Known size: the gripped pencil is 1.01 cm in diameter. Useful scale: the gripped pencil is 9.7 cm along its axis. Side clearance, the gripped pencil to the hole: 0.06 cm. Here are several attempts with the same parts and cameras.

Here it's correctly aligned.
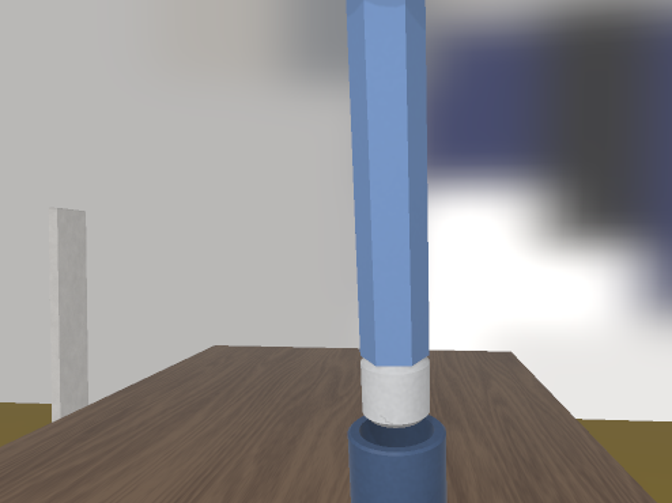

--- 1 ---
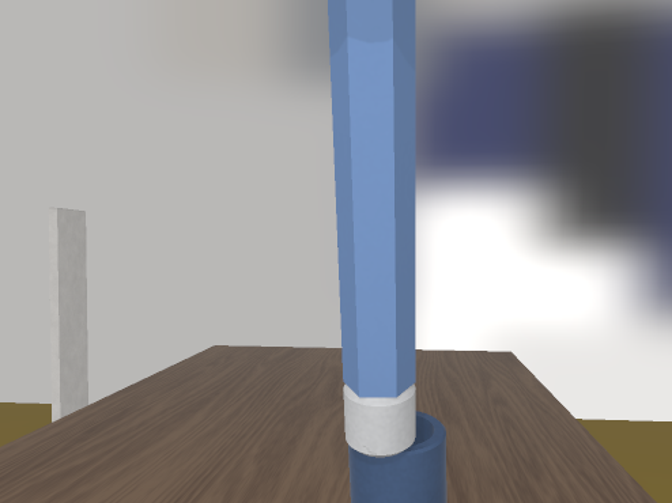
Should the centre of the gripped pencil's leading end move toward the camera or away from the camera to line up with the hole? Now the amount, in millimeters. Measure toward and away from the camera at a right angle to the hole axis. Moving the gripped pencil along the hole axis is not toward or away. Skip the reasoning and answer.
5 mm away

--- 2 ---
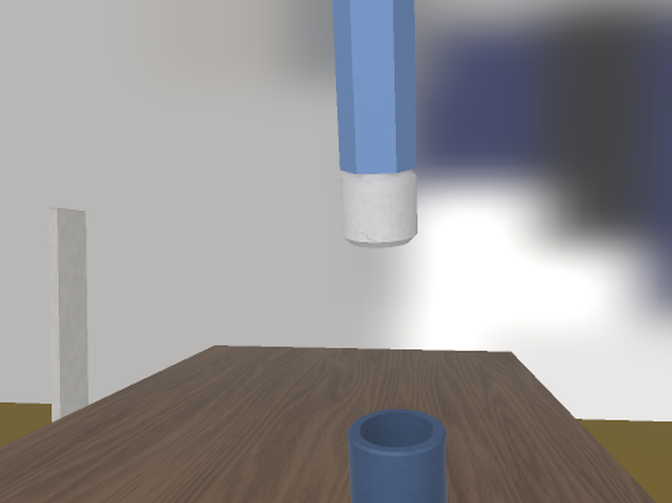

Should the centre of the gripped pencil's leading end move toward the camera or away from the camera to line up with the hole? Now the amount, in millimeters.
3 mm away

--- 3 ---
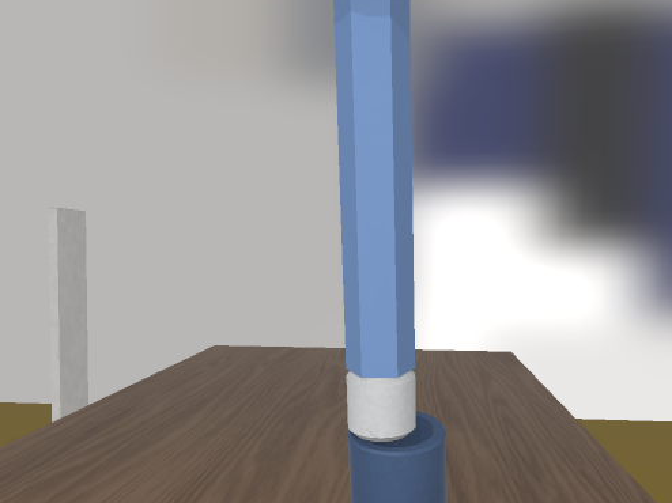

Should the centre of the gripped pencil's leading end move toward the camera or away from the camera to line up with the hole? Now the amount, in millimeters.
1 mm away

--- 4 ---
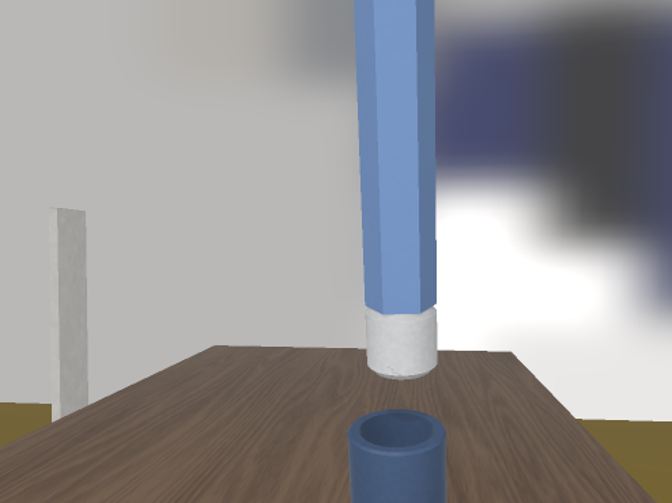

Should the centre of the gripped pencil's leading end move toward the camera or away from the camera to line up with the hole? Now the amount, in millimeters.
1 mm away
